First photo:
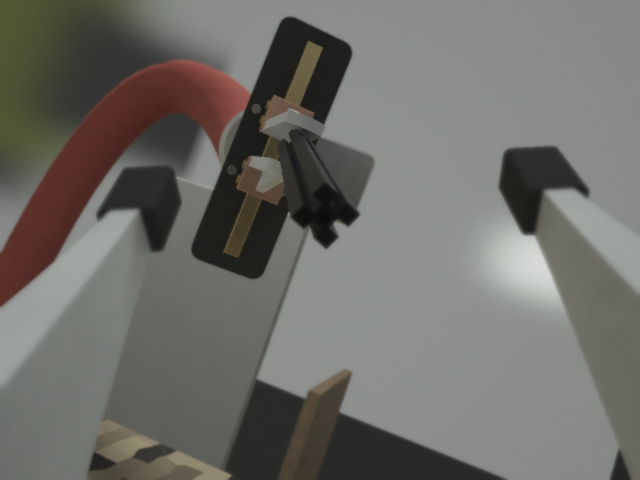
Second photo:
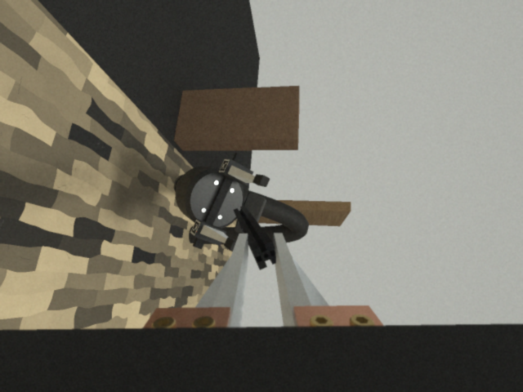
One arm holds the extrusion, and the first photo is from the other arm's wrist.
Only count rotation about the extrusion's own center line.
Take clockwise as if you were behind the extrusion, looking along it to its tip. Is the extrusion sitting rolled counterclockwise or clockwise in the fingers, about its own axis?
Counterclockwise

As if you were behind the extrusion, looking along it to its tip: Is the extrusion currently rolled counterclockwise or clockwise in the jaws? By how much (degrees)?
Counterclockwise, 19.8 degrees
